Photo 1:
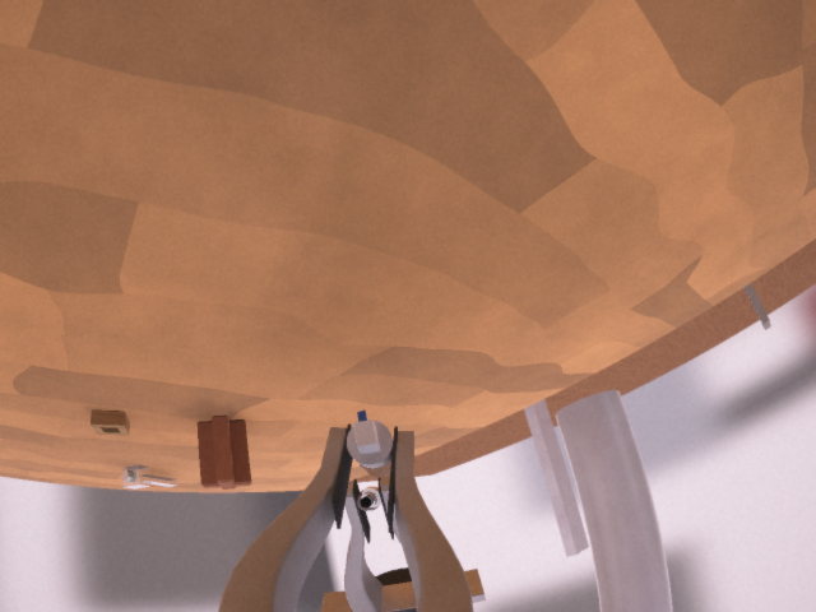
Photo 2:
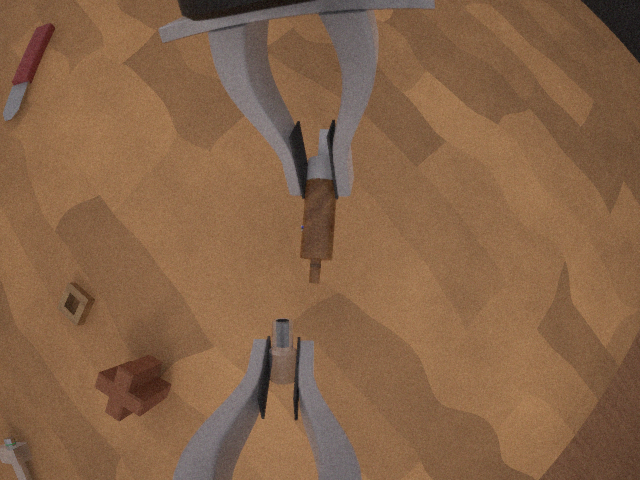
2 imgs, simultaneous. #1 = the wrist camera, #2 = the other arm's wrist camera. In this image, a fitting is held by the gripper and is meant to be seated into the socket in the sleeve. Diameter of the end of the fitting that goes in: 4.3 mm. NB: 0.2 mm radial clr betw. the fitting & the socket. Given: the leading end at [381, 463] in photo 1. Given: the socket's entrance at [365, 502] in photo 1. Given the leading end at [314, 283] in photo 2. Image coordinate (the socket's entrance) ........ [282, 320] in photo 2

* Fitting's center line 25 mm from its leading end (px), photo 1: [376, 454]
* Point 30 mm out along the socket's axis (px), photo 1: [353, 512]
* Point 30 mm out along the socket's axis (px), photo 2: [282, 237]
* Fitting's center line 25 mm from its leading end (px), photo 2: [318, 221]
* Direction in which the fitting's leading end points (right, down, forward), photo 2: [-0.08, 0.99, -0.12]
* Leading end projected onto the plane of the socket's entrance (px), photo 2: [313, 311]
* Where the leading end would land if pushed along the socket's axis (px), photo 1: [384, 462]

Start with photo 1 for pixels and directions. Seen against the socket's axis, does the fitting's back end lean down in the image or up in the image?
Up

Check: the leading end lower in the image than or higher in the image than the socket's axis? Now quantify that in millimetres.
Higher, 17 mm

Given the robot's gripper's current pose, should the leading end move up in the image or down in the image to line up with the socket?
Down

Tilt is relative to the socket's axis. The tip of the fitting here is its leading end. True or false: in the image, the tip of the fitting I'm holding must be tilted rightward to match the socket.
True

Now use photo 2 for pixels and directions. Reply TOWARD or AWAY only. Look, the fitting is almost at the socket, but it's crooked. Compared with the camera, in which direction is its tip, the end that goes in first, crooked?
TOWARD

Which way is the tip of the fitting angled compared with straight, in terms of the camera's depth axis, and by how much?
Toward the camera, 8°
